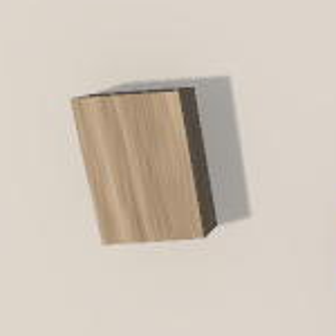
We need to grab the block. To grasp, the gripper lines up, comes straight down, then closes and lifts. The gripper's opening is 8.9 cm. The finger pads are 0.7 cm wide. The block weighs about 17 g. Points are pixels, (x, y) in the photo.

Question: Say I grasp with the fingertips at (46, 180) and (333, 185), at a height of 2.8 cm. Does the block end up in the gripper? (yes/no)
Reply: no
